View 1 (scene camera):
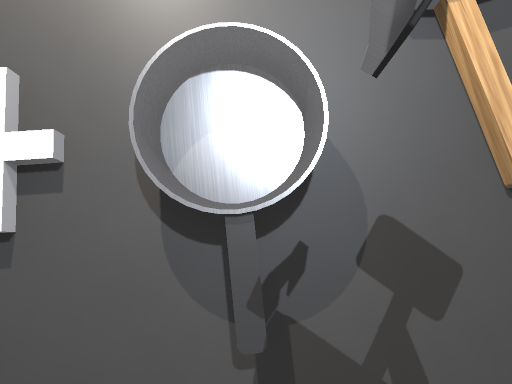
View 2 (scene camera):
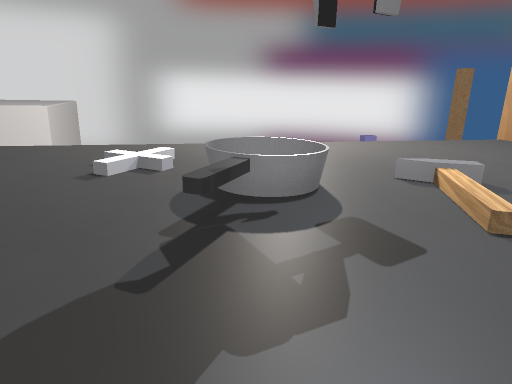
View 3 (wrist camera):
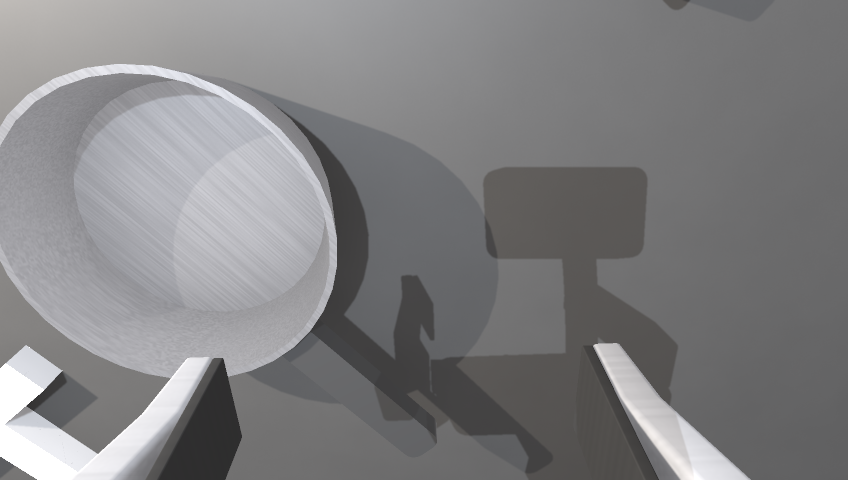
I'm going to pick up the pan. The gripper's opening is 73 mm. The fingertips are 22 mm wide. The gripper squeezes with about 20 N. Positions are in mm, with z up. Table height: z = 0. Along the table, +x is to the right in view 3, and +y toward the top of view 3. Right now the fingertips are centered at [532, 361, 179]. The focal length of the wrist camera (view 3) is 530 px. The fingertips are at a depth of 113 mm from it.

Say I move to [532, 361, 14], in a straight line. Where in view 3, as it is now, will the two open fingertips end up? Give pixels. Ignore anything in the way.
[338, 166] and [485, 161]

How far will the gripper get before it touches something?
About 131 mm

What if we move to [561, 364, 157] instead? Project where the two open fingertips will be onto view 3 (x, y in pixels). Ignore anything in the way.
[378, 327] and [672, 317]

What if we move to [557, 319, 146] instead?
[372, 430] and [613, 422]
